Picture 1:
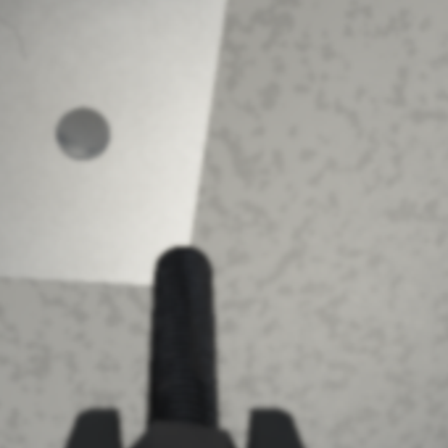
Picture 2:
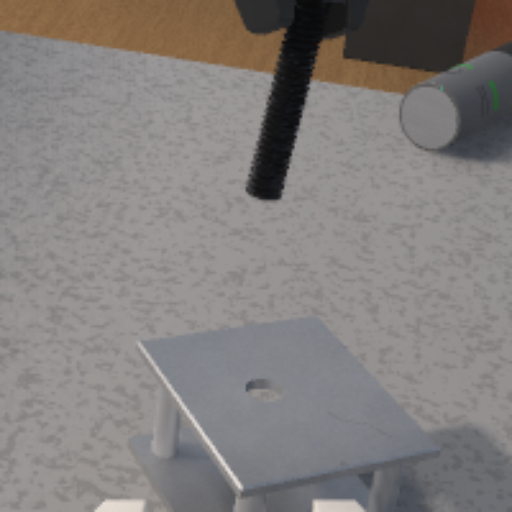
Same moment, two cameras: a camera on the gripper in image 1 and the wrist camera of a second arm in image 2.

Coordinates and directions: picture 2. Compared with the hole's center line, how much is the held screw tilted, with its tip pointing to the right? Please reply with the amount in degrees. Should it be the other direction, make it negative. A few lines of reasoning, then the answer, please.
Tip at (262, 194)
20 mm back along its center line: (294, 70)
If it were straight, that would be at (280, 71)
The difference has a component of 13.5 px to the right
At about 6.73 px/mm, that's 13.5 / 6.73 = 2.0 mm
Its back end leans asin(2.0 / 20) = 6° that way, so its tip points to the left
So: -6
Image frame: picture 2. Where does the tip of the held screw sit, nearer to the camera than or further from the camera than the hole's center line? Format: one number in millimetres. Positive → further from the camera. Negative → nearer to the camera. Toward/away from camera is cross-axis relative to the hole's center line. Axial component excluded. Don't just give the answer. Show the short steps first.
Picture 2: tip at (262, 194), hole at (265, 390)
Picture 1: tip at (183, 270), hole at (83, 134)
Let g be the gap along the axis, d the offset away from picture 2's camera, and s the offset to the right in picture 2
s ≈ -5.2 mm
In picture 2 it looks 30.1 mm out along the axis: 0.83 g + 0.55 d + 0.01 s = 30.1
In picture 1 it looks 6.9 mm across the axis (right is positive): -0.73 d - 0.68 s = 6.9
Solving: g = 39.4 mm, d = -4.6 mm
So: -4.6
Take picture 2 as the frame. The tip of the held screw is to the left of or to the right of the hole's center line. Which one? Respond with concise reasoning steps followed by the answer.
Tip at (262, 194), hole at (265, 390)
Gap along the axis ≈ 39.3 mm
Pushed straight in, it lands at (233, 400)
Its miss has a component of 29.7 px to the left
Scale that way ≈ 5.74 px/mm
Offset = 29.7 / 5.74 = 5.2 mm
So: Left
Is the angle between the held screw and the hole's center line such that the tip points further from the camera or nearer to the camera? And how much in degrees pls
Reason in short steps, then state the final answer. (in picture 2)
If it were straight, the held screw would be seen about 65° from end-on
It's seen about 71° from end-on
Its back end leans 71 - 65 = 6° further from the camera, so its tip points nearer to the camera
So: Nearer, 6°
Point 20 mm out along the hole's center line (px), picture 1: (96, 198)
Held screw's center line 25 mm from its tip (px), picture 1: (182, 422)
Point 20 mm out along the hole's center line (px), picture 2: (280, 291)
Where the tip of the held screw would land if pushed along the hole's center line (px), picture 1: (137, 129)
